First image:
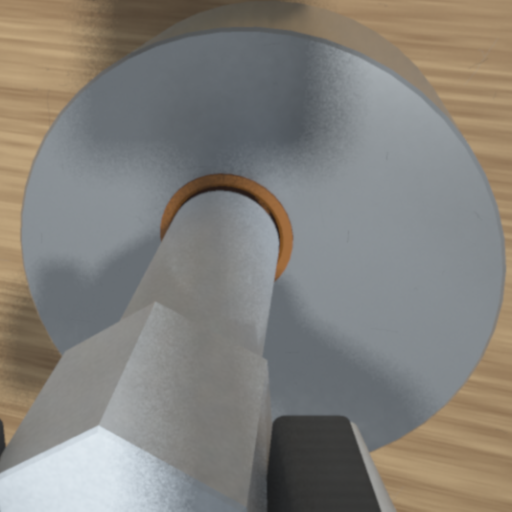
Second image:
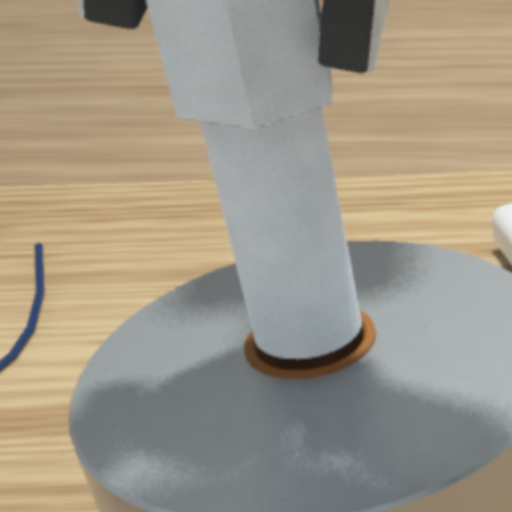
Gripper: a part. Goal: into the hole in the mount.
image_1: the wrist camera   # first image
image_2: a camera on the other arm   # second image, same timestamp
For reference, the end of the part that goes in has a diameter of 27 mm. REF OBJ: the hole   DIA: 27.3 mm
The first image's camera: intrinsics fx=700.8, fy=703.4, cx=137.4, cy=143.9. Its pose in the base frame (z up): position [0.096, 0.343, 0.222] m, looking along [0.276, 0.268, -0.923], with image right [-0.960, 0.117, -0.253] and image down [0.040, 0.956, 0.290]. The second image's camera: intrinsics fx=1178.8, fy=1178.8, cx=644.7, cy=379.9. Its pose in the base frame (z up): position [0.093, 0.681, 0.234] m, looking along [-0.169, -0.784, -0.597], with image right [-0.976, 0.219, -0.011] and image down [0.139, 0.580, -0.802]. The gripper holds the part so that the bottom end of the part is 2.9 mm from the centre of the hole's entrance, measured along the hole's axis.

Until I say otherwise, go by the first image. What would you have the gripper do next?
It's lined up and straight, so guide it straight in.
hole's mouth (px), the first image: (224, 237)
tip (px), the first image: (223, 242)
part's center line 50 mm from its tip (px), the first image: (184, 357)
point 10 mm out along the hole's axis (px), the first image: (219, 255)
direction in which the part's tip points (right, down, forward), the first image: [0.25, -0.29, 0.92]
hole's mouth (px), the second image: (310, 337)
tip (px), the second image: (308, 328)
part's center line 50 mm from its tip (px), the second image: (269, 150)
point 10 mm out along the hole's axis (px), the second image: (303, 305)
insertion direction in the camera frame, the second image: [0.01, 0.80, 0.60]
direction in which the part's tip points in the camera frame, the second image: [0.01, 0.80, 0.60]
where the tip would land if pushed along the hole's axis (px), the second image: (310, 337)
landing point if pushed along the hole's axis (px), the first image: (225, 237)
